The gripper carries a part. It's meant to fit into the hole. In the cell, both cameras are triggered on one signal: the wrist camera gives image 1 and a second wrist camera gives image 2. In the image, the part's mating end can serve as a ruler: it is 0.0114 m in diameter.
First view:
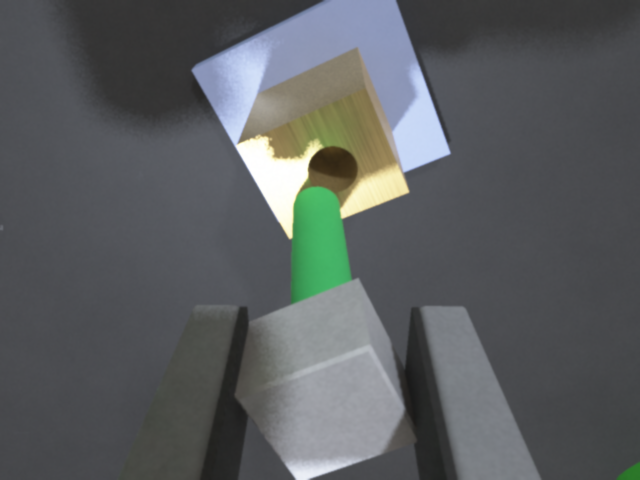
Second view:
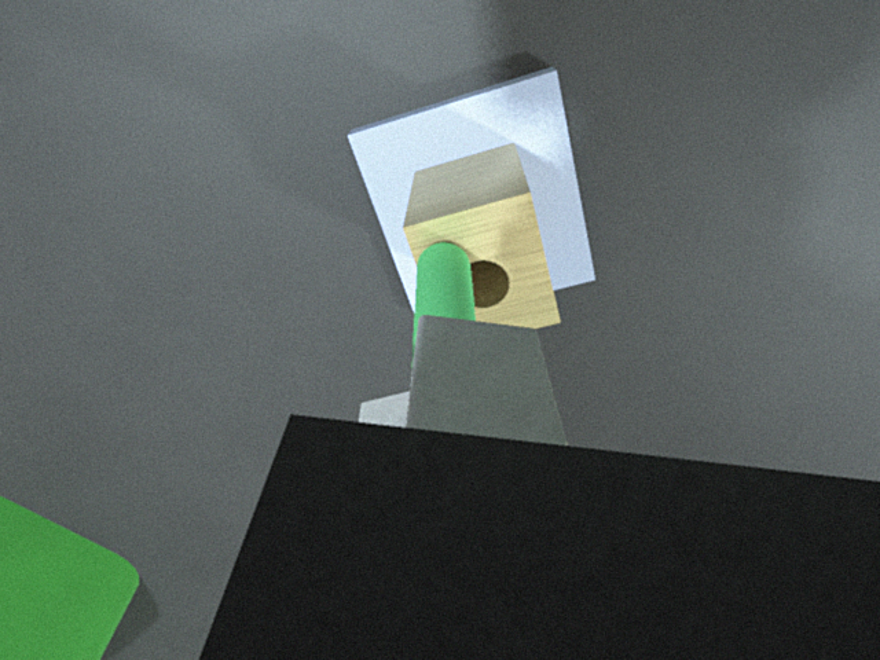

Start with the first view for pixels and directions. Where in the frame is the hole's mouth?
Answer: (332, 170)
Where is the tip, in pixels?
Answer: (316, 208)
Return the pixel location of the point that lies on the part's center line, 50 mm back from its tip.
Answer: (326, 346)
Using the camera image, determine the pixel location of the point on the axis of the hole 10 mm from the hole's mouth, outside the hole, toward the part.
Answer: (332, 189)
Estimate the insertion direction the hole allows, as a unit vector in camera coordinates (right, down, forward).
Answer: [0.02, -0.52, 0.85]
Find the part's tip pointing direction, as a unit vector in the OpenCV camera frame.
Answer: [-0.04, -0.49, 0.87]
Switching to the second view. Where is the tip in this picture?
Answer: (443, 266)
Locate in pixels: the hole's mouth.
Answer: (482, 284)
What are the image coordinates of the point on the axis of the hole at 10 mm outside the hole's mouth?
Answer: (484, 307)
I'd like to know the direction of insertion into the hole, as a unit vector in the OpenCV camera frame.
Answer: [0.02, -0.52, 0.85]
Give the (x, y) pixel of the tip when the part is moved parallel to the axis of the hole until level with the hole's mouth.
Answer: (443, 263)
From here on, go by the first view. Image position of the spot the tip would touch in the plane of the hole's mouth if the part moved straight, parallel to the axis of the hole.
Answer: (316, 205)
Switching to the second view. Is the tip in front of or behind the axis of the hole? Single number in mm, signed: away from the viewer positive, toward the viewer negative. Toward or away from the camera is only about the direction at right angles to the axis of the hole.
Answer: -5
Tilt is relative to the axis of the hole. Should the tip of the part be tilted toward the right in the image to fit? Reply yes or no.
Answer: yes
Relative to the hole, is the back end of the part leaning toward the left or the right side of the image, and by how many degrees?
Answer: Toward the right side, 2 degrees
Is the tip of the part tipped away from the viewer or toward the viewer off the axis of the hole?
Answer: Toward
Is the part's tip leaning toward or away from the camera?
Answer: It's leaning toward the camera.
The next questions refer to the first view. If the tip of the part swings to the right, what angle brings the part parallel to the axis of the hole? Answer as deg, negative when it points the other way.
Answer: 3
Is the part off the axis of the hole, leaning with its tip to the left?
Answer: Yes
